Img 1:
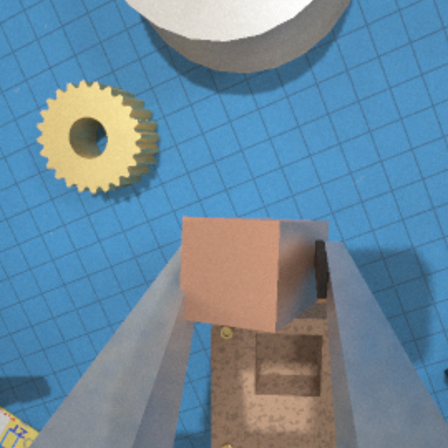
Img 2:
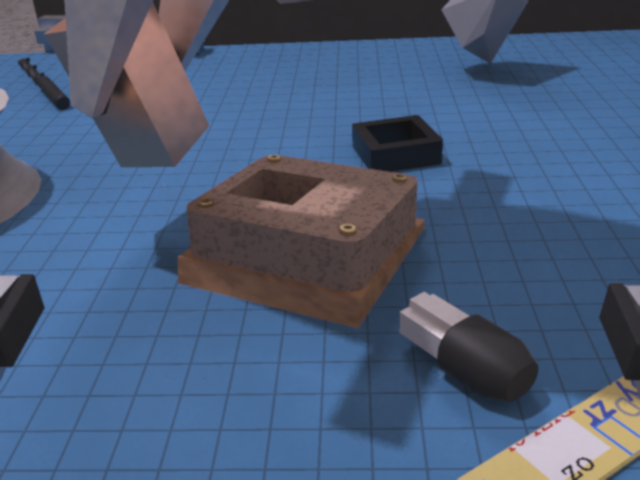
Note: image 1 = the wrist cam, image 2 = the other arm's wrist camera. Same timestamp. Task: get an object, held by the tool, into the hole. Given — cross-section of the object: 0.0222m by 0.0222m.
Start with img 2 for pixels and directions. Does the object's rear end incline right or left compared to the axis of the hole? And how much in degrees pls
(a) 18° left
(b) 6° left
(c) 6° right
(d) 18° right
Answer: a
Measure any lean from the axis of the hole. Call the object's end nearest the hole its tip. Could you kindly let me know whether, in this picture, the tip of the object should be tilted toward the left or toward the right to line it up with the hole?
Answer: The tip should be tilted toward the left.
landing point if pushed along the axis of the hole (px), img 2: (167, 167)
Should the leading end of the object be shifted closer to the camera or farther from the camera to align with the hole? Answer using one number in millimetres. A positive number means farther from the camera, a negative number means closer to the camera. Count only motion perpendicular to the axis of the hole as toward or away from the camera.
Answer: -23.0
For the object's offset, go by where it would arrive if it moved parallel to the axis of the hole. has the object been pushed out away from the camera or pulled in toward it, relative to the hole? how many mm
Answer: pushed out away from the camera, 23.0 mm
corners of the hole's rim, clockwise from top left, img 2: (224, 193), (262, 168), (325, 179), (292, 205)
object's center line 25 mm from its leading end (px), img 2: (130, 78)
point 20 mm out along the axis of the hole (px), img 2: (273, 122)
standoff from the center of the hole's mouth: 7.0 mm
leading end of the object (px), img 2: (165, 146)
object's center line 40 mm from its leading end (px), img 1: (240, 268)
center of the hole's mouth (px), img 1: (288, 365)
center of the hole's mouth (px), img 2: (276, 185)
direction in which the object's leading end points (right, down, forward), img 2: [0.29, 0.74, 0.60]
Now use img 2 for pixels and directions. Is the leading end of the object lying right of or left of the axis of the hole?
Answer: left
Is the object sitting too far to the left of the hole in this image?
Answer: Yes
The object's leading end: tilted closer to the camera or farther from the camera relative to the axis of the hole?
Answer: farther
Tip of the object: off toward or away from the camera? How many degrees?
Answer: Away, 10°
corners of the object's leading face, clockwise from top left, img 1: (260, 218), (329, 221), (326, 294), (257, 287)
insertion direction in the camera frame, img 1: [0.04, -0.17, 0.99]
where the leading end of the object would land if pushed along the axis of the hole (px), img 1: (291, 249)
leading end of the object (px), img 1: (292, 255)
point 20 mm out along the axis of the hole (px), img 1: (289, 399)
